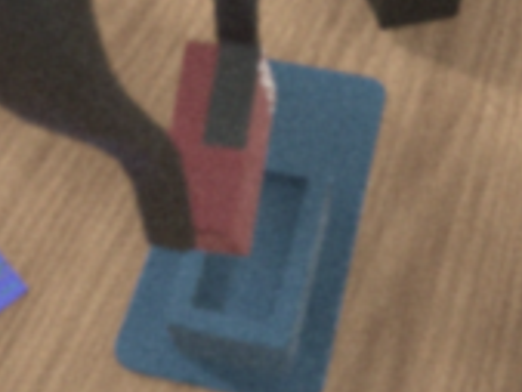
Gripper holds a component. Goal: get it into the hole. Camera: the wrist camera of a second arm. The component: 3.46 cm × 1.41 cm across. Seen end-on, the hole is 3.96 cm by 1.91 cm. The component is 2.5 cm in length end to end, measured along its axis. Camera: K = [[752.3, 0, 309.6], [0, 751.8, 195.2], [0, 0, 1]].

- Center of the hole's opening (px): (252, 238)
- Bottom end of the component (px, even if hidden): (229, 170)
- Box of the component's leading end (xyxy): [185, 90, 271, 253]
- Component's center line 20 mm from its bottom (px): (212, 142)
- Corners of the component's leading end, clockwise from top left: (212, 90), (271, 97), (247, 253), (185, 245)
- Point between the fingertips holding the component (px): (209, 153)
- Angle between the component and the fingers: 25 deg
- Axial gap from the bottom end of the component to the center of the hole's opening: 29 mm
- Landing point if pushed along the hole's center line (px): (238, 236)

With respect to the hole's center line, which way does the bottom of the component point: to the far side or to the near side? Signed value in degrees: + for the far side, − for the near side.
18

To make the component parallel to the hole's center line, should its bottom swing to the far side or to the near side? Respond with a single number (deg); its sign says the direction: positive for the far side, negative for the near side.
-18

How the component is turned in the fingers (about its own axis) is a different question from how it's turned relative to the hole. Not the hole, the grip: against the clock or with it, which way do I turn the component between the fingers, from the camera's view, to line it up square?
with

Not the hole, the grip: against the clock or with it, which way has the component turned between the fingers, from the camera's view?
against

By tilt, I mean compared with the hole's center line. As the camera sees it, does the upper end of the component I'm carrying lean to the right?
No

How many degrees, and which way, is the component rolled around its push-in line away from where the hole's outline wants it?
4° counterclockwise.

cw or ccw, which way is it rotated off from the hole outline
ccw

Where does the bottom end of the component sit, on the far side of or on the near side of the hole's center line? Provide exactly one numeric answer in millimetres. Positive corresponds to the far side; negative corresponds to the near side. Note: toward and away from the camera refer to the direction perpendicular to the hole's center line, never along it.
1

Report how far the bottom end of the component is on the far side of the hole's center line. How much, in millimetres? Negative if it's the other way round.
1
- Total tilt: 19 deg
